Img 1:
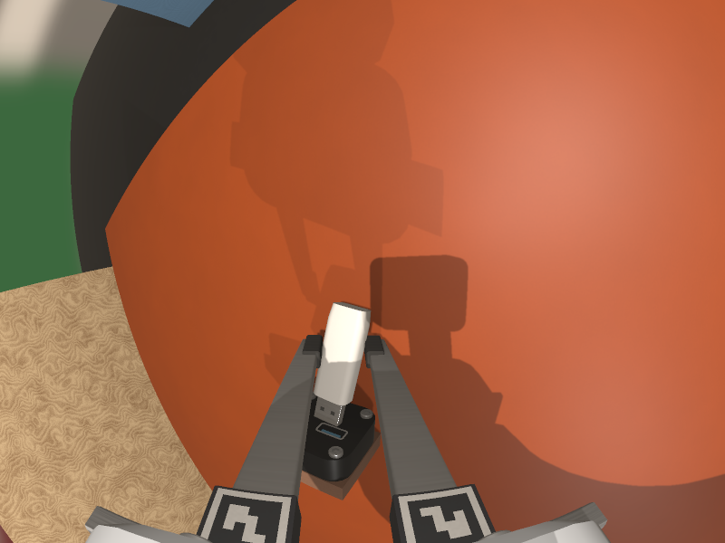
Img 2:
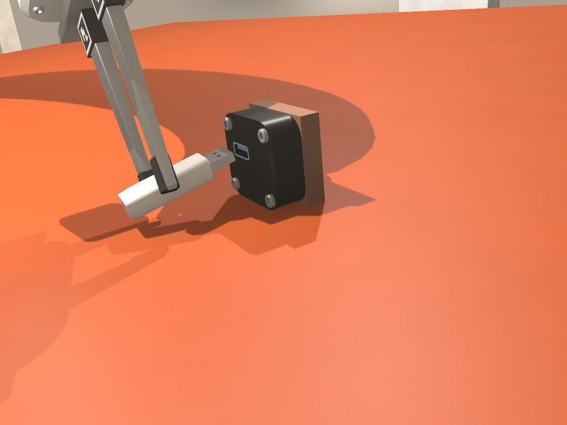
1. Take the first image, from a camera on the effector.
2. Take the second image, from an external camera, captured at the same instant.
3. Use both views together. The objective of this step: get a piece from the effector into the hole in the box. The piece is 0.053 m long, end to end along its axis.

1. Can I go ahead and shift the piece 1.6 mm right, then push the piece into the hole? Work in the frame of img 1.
No. Swing the piece's tail end 12° left and 9° to the near side, pivoting on its tip. Then make that move, and guide it straight in.

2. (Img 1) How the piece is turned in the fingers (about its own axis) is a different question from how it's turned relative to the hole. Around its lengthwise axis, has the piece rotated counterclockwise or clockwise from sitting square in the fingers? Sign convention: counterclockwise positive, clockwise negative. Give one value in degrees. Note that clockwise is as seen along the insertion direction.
-27

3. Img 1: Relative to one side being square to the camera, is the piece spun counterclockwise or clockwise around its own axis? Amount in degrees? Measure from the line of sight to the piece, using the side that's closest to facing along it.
Clockwise, 24°

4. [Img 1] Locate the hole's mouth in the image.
(331, 430)

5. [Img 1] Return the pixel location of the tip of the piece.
(327, 419)

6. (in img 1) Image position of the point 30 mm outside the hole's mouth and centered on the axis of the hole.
(329, 377)

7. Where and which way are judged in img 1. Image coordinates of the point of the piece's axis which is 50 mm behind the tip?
(350, 312)

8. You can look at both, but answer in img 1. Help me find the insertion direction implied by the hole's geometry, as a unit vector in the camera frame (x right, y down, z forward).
[-0.02, 0.98, 0.21]

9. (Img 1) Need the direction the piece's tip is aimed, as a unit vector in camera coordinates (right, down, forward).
[-0.21, 0.98, 0.02]

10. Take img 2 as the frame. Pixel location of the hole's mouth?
(241, 151)

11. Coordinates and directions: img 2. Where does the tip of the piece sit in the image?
(229, 153)

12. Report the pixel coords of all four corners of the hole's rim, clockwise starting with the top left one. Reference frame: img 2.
(234, 143), (247, 148), (248, 159), (235, 153)

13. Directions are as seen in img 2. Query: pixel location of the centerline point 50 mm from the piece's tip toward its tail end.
(130, 204)

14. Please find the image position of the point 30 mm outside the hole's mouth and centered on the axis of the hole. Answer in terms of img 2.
(182, 166)

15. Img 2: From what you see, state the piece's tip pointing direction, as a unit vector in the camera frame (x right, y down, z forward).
[0.83, -0.48, 0.28]

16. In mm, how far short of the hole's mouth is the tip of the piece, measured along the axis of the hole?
6.9 mm

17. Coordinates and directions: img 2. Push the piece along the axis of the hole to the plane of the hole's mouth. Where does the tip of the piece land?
(242, 149)

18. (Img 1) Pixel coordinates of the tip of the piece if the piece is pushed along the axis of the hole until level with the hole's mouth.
(328, 431)
